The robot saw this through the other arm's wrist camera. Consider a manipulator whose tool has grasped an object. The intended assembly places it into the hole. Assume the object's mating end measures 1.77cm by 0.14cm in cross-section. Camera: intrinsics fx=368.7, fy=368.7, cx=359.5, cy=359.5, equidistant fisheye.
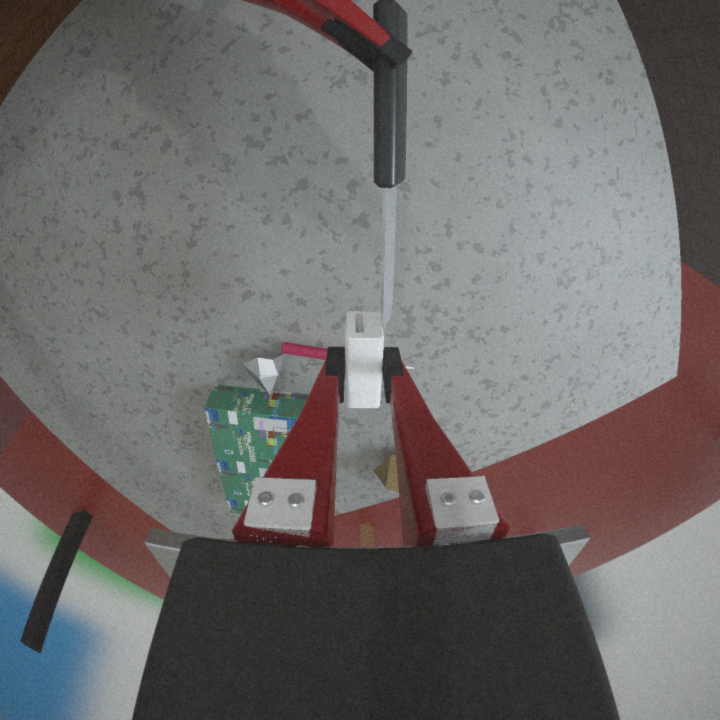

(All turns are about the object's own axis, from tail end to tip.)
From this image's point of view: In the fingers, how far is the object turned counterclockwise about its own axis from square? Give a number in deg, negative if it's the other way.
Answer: -20.1
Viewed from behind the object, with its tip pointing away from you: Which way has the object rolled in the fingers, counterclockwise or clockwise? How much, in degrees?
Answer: Clockwise, 20.1°
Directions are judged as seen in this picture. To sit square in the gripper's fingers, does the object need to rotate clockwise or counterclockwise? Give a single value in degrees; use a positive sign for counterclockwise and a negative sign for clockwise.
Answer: +20.1
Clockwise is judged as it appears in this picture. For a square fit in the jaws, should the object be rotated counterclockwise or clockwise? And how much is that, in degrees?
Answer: Counterclockwise, 20.1°
